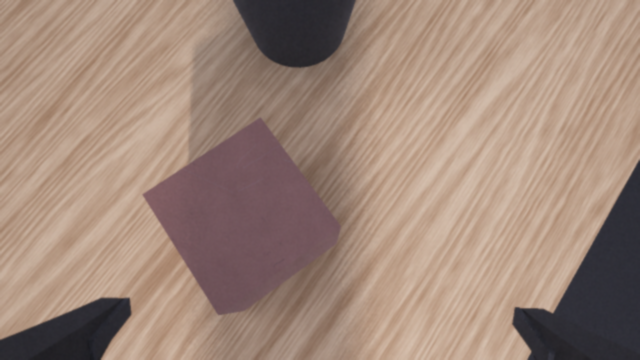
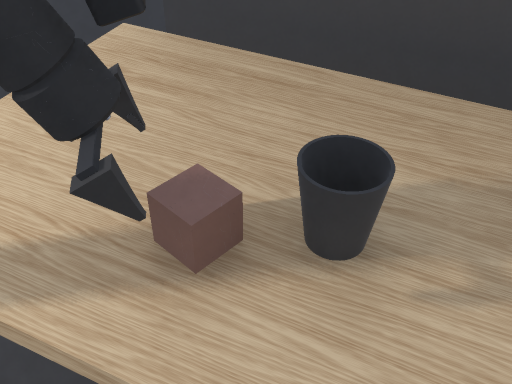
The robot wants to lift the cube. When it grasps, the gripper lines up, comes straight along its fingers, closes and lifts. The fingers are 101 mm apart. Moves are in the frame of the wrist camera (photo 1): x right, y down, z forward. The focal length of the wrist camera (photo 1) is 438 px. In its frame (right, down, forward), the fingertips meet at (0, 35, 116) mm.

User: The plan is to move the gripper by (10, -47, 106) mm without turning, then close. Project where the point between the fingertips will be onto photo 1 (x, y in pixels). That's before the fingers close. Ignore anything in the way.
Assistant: (341, 155)

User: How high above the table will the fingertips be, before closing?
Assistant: 27 mm

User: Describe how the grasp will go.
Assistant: A finger hits the cube on the way in.
